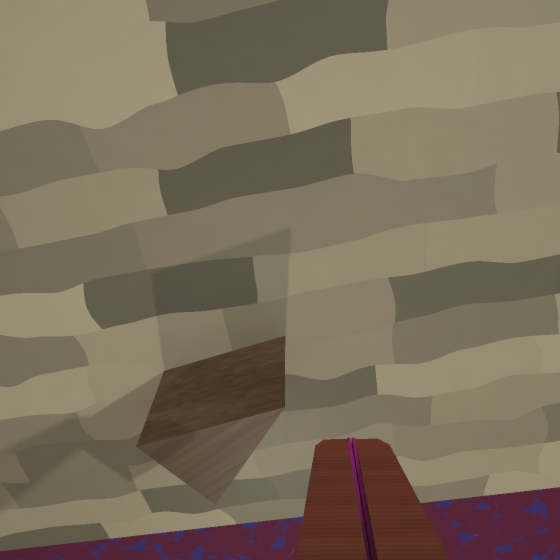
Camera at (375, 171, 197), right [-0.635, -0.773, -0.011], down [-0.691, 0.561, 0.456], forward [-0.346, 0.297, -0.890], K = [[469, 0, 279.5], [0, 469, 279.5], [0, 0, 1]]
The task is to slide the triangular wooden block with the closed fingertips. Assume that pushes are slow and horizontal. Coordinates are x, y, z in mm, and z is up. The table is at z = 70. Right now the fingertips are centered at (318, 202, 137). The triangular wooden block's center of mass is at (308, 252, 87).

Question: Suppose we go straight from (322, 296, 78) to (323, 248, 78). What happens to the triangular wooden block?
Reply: It slides, and turns clockwise by about 60° (seen from above).
